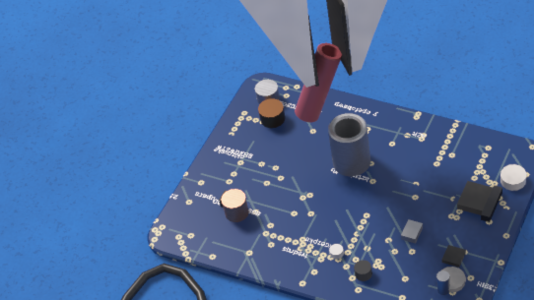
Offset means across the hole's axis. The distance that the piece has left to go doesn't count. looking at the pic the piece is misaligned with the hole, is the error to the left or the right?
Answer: to the left

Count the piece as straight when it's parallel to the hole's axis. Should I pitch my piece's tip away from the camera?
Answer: Yes.

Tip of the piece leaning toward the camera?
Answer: Yes

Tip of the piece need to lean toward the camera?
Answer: No

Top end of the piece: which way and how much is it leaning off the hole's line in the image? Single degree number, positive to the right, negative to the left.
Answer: 22°

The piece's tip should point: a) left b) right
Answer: b

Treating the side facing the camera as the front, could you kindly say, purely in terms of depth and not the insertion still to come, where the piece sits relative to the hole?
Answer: Behind it

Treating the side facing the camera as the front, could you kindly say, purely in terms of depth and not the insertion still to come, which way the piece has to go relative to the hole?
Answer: Toward the front
